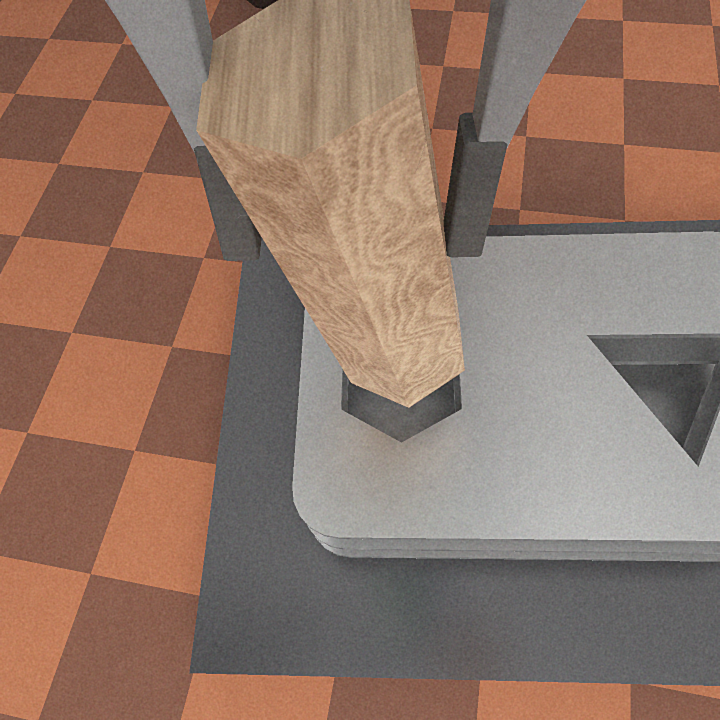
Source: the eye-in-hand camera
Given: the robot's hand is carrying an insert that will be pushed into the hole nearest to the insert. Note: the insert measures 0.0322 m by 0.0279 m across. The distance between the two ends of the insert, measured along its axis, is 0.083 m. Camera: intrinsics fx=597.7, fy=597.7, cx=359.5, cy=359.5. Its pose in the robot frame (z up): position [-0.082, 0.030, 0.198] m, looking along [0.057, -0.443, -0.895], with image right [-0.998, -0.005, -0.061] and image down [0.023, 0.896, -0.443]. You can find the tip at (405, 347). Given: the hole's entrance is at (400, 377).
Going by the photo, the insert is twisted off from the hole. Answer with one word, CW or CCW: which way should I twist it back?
CW

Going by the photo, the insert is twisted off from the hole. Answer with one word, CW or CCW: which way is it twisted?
CCW

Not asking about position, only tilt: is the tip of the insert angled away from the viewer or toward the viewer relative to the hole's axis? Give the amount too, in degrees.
1 deg away

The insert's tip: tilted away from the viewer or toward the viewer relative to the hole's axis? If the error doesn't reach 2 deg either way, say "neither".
neither

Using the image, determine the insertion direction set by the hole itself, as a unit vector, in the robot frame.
[0.00, 0.00, -1.00]

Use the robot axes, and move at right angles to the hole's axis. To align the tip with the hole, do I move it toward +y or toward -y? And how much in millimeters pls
2.2 mm +y

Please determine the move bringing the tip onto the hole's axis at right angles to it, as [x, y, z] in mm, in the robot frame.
[1.1, 2.2, 0.0]

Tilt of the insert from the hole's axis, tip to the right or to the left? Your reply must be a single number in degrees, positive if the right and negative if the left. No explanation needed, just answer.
9

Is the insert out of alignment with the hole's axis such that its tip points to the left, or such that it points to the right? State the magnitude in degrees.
9 deg right

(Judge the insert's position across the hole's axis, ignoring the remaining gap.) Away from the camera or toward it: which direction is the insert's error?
Away from the camera.

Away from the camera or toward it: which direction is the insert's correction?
Toward the camera.

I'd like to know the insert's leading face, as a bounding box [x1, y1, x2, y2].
[350, 294, 464, 404]

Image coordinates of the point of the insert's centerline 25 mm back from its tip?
(386, 295)

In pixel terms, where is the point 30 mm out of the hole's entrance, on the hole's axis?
(400, 321)

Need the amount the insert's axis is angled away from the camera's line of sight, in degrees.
28

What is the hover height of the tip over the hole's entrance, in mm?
13.3

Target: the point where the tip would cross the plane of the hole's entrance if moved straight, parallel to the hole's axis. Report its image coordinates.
(404, 369)

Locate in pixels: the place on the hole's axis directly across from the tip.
(400, 355)

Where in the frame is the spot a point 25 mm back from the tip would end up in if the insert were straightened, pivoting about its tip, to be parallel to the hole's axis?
(405, 292)

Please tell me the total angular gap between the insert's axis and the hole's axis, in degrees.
9
